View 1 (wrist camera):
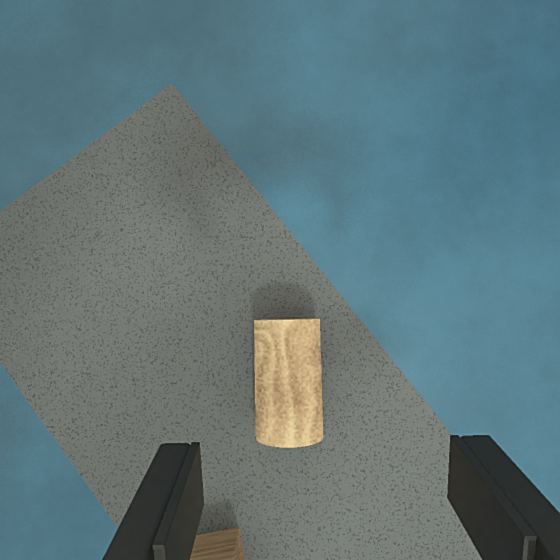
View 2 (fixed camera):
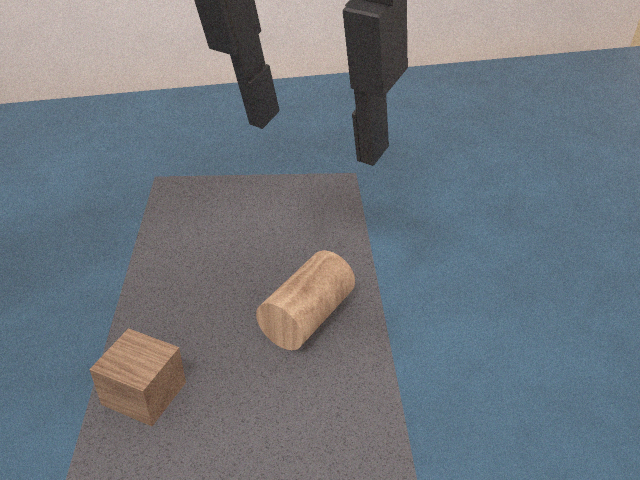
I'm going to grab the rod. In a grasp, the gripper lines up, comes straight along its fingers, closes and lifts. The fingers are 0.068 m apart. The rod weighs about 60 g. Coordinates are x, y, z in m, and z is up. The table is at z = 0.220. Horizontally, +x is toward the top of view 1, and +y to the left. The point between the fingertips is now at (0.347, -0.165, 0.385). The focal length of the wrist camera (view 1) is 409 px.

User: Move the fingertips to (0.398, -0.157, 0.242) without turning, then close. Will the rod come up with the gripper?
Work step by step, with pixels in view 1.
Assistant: Open fingertips: (236, 302) and (343, 299)
Their height above the table: 0.022 m
Way in: clear.
The fingers overlap it by 0.023 m from their tips.
They only catch its edge, so the first finger pushes it aside.
Answer: No
